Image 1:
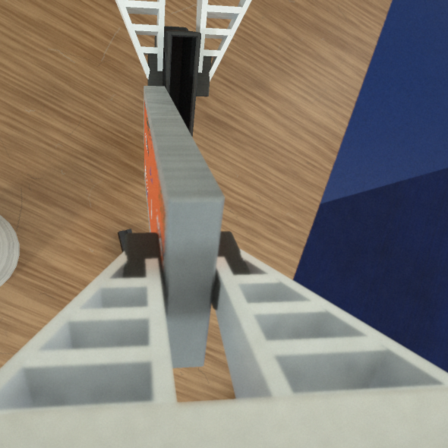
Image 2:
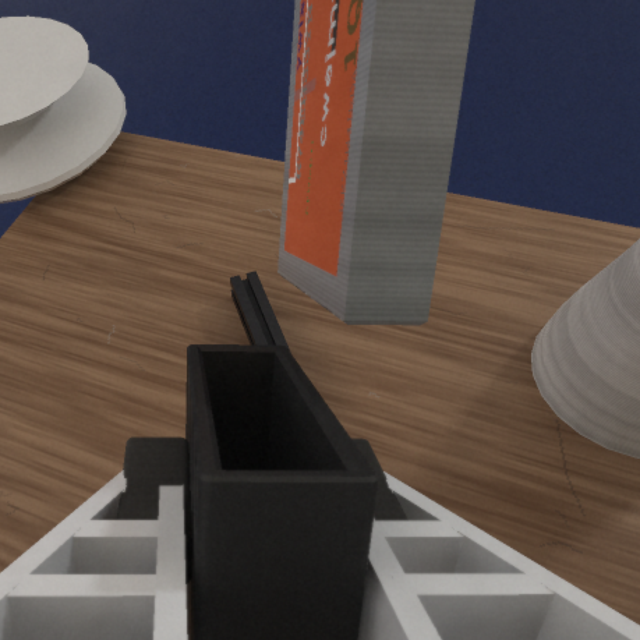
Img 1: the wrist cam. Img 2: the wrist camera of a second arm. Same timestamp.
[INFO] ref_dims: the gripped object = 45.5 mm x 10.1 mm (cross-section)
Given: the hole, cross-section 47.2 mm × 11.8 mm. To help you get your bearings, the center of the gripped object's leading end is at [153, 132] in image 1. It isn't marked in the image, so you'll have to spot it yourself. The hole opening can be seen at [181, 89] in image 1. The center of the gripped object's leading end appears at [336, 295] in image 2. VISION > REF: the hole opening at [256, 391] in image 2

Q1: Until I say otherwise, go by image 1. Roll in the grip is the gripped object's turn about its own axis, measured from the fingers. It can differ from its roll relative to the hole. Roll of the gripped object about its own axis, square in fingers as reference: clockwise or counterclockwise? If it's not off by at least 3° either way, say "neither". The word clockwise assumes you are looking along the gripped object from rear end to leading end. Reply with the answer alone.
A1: neither
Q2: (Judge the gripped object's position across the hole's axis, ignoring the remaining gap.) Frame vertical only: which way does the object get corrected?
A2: Toward the top
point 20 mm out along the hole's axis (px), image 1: [186, 96]
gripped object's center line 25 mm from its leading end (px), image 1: [156, 147]
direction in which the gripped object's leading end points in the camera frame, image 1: [-0.09, -0.51, 0.85]
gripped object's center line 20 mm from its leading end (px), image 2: [350, 152]
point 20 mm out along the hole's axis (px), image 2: [265, 224]
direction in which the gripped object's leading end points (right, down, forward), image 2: [-0.02, 0.94, 0.35]
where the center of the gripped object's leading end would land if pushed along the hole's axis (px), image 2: [330, 353]
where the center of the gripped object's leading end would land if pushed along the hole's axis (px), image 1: [152, 128]
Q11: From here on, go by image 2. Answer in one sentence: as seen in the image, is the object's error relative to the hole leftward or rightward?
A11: Its error is rightward.
